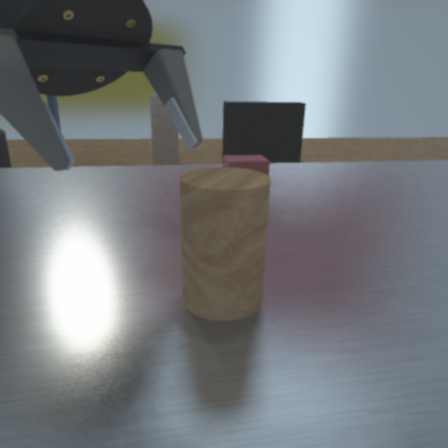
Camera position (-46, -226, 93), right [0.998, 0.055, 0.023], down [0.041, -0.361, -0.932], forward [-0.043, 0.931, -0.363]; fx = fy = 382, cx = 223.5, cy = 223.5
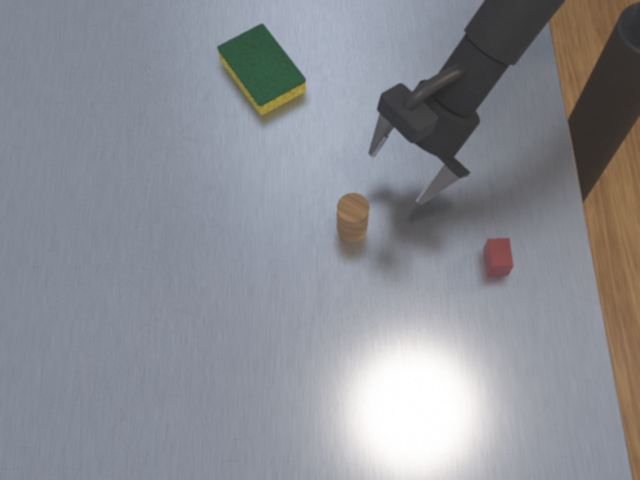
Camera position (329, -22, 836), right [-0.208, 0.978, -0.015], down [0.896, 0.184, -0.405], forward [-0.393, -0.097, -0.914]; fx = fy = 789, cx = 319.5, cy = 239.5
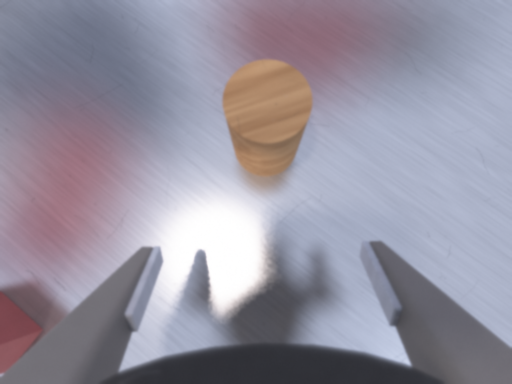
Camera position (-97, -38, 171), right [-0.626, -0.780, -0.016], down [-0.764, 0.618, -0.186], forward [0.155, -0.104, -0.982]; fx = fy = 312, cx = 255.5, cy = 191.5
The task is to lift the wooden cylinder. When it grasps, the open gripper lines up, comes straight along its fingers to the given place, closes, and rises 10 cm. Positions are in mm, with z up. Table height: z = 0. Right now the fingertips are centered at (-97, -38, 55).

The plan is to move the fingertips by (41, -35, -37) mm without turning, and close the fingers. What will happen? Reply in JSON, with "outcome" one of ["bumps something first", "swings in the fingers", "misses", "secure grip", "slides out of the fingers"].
{"outcome": "secure grip"}

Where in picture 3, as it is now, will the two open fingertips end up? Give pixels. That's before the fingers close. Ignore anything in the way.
(194, 145) and (334, 141)
